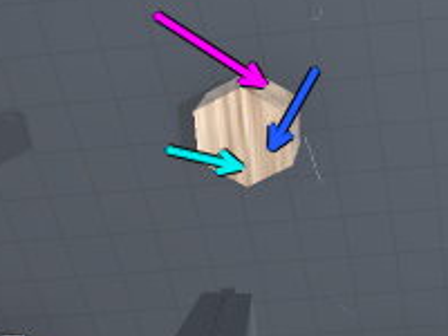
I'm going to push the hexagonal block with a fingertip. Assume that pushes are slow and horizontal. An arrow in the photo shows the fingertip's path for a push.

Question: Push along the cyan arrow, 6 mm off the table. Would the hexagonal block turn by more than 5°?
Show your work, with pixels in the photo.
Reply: The push goes from (169, 150) to (238, 166).
In the photo, it goes mostly right.
The center of mass is at (249, 128). Projected to the push's height, it's at (251, 124).
The push's line passes below the center of mass.
Pushing right, below the center of mass, turns it counterclockwise.
Answer: Yes
